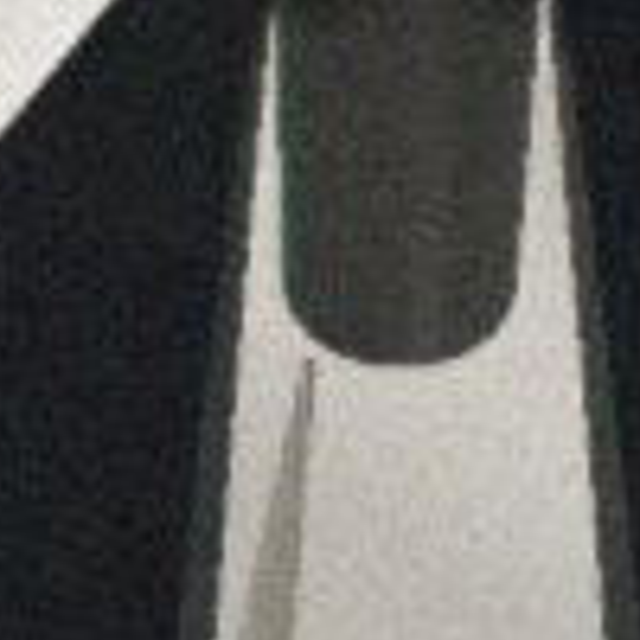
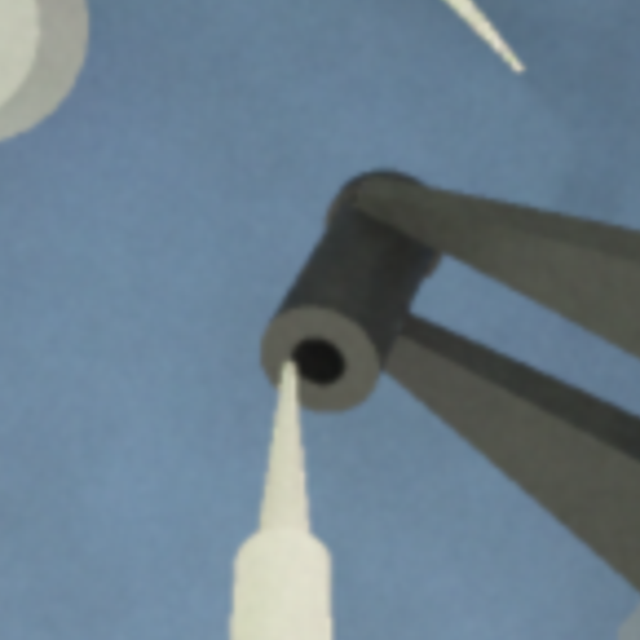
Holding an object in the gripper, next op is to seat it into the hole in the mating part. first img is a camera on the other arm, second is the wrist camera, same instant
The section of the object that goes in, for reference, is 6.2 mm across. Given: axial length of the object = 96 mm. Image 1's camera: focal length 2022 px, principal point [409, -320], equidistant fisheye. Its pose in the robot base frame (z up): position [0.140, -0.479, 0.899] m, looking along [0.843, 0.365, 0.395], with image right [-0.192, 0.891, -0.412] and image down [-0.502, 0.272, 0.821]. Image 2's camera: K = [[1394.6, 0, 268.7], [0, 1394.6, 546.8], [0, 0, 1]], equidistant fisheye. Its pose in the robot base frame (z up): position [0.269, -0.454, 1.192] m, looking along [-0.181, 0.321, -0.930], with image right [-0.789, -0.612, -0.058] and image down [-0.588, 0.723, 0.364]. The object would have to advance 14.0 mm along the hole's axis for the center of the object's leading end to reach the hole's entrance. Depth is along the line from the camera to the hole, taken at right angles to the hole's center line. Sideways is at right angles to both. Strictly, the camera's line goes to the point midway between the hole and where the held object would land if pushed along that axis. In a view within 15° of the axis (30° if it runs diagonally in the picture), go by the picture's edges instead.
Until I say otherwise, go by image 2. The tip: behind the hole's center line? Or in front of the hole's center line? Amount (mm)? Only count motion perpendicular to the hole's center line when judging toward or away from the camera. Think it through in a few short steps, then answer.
Image 2: tip at [288, 366], hole at [318, 361]
Image 1: tip at [309, 361], hole at [399, 279]
Let g be the gap along the axis, d the offset away from image 2's camera, and s the offset to the right in image 2
s ≈ -3.3 mm
In image 2 it looks 2.4 mm out along the axis: 0.58 g + 0.81 d + 0.01 s = 2.4
In image 1 it looks -7.1 mm across the axis (right is positive): 1.0 d = -7.1
Solving: g = 14.1 mm, d = -7.1 mm
Final answer: 7.1 mm in front
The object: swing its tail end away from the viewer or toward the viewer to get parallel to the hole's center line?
away
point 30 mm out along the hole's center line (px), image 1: [392, 509]
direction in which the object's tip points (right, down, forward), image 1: [0.15, -0.95, -0.28]
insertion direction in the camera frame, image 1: [0.02, -0.86, -0.51]
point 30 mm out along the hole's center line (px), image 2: [255, 483]
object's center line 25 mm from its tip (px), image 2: [285, 477]
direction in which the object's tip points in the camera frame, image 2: [0.03, -0.63, 0.77]
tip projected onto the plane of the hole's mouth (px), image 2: [317, 314]
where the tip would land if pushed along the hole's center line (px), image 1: [307, 245]
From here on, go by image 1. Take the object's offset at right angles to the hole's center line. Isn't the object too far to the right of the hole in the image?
No
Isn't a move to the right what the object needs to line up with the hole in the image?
Yes
